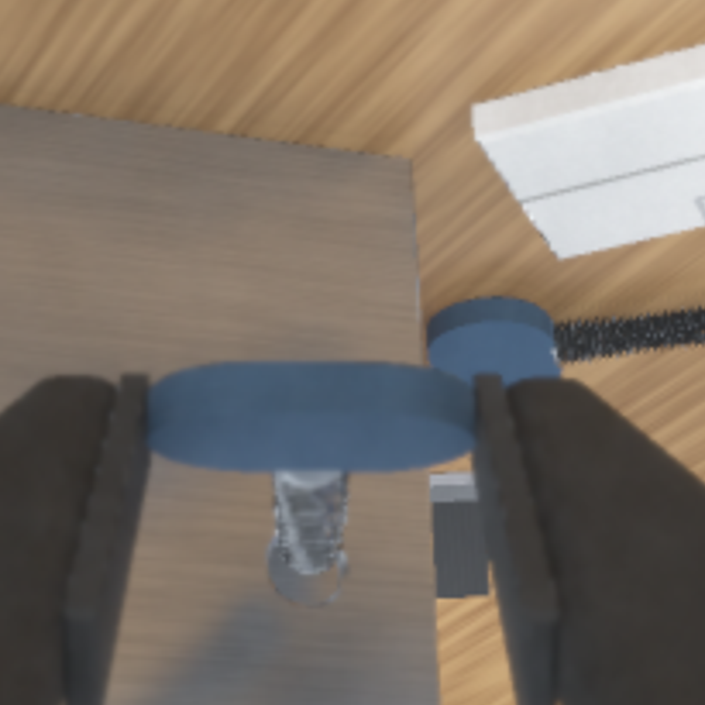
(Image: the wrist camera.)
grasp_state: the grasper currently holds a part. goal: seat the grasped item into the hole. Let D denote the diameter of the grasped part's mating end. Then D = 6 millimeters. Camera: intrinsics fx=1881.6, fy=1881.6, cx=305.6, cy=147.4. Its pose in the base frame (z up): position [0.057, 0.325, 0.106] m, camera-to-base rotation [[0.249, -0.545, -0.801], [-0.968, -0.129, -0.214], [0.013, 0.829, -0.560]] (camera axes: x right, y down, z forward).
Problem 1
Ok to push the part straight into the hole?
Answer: Not yet. Tilt the part's back end 14 degrees right and 10 degrees up in the image, pivoting on its tip. Move the part 2.1 mm right and 1.6 mm up in the image. Then guide it straight in.

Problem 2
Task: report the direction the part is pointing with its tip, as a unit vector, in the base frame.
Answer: [-0.95, -0.25, -0.18]

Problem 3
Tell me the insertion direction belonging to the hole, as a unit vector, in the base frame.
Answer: [-1.00, 0.00, 0.00]

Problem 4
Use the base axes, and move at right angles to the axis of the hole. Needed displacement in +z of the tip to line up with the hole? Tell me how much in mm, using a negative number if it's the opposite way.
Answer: -1.6

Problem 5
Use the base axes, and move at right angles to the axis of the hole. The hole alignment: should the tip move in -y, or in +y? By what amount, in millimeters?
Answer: -y, 2.1 mm
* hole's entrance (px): [306, 565]
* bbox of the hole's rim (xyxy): [269, 529, 343, 602]
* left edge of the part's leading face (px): [277, 539]
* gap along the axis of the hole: 9.7 mm
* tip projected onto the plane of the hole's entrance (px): [284, 580]
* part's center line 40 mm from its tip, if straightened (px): [453, 325]
